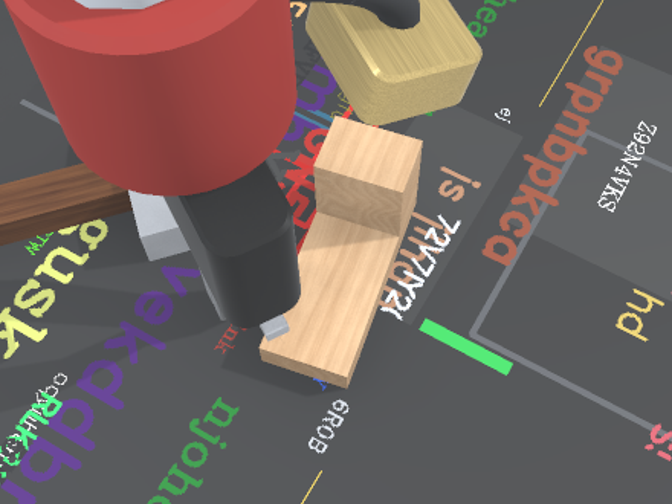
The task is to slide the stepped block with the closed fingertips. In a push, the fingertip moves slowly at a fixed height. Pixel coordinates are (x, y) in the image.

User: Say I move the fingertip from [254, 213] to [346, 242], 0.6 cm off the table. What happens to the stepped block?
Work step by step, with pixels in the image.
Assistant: In the image, it goes mostly right.
The center of mass is at [352, 231]. Projected to the push's height, it's at [352, 244].
The push's line passes through the center of mass.
Pushing right, through the center of mass, slides it with almost no turn.
Answer: It slides along with almost no turn.
